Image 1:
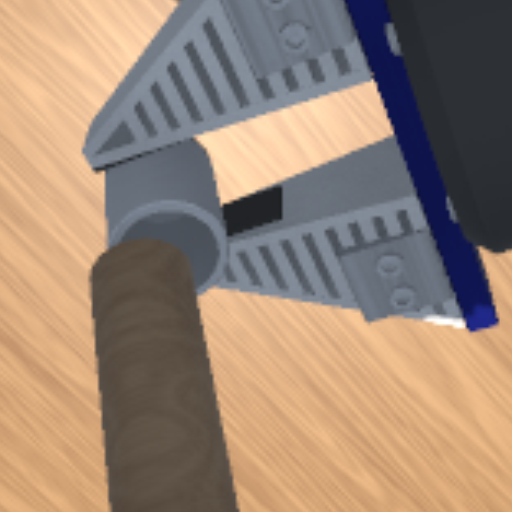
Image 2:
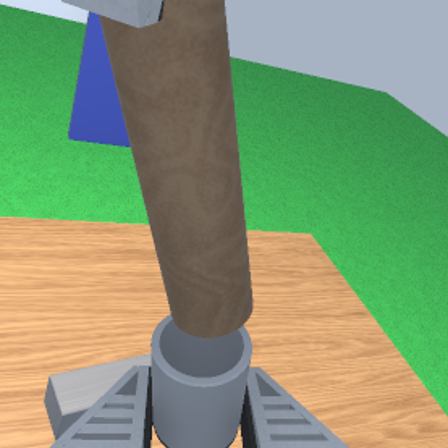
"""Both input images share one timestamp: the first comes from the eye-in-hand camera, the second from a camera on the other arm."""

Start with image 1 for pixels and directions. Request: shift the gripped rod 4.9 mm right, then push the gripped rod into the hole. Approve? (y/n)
No. Tilt the gripped rod's rear end 3° left and 10° towards the camera, pivoting on its tip. Then make that move, and push it straight in.
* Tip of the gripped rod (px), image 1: [140, 277]
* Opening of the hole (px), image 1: [168, 255]
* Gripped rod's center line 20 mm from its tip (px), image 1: [153, 367]
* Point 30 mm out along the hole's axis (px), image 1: [180, 366]
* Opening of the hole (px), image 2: [201, 342]
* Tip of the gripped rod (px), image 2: [211, 306]
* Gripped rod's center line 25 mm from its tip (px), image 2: [195, 206]
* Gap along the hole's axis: 6.1 mm
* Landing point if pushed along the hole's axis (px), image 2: [210, 325]
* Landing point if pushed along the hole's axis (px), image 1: [139, 257]

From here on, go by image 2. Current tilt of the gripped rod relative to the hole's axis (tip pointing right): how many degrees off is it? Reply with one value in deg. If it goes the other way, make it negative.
10

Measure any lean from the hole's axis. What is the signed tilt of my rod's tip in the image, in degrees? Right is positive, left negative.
10°
